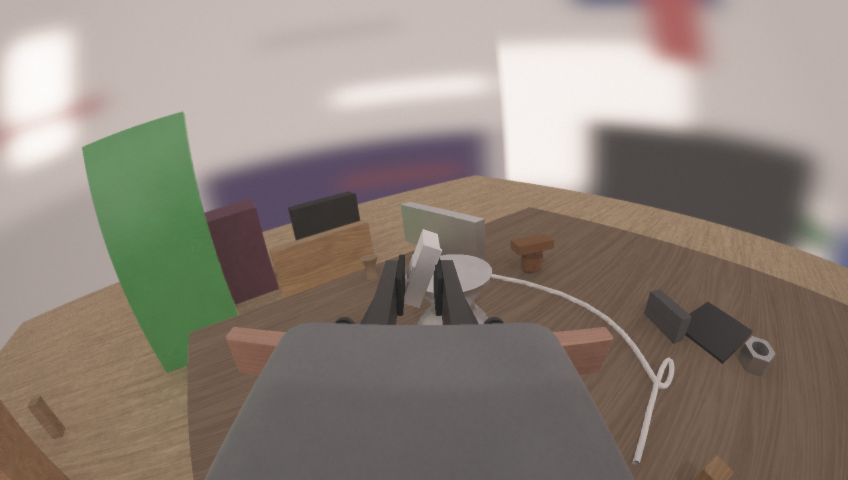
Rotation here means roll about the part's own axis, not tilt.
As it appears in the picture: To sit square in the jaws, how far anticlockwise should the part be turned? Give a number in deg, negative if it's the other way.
19
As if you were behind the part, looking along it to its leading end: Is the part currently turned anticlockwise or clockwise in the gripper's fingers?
Clockwise
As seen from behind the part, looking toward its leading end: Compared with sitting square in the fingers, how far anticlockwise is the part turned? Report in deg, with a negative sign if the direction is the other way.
-19
